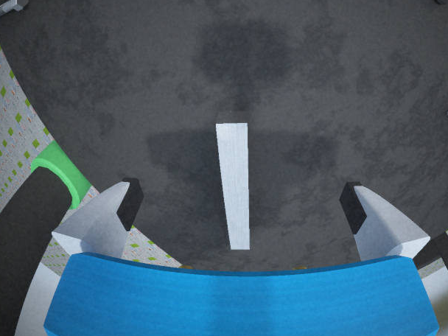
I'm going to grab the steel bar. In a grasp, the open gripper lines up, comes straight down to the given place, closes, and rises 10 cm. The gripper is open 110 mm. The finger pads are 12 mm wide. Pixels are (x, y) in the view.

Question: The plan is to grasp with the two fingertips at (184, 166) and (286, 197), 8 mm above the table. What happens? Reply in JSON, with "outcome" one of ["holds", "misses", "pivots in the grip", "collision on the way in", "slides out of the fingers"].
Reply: {"outcome": "pivots in the grip"}
